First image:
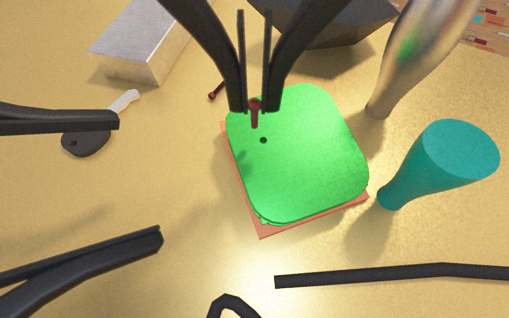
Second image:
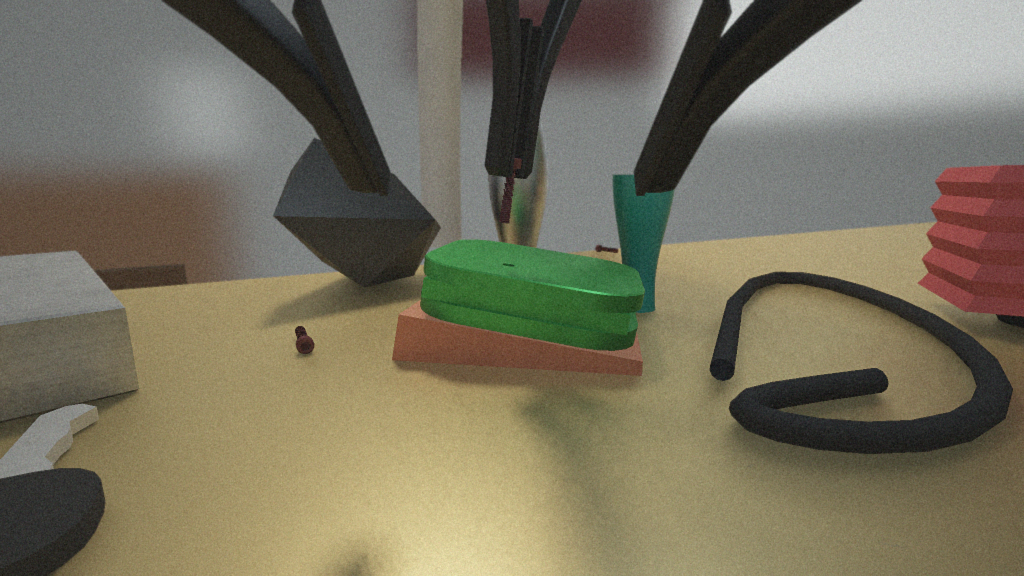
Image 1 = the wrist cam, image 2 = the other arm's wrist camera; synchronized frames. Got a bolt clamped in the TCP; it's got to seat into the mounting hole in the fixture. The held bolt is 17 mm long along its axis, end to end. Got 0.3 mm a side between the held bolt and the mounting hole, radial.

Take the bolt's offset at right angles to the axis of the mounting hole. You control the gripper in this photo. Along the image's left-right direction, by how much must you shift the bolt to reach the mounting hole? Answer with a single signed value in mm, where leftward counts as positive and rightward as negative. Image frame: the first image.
-4.0 mm
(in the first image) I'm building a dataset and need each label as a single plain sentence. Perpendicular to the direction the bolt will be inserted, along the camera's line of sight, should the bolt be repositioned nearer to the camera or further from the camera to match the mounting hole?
It should be repositioned nearer to the camera.
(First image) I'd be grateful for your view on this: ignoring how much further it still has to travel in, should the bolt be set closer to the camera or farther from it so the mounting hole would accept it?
closer
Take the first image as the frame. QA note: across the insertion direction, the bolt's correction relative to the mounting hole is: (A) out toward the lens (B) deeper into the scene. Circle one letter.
A
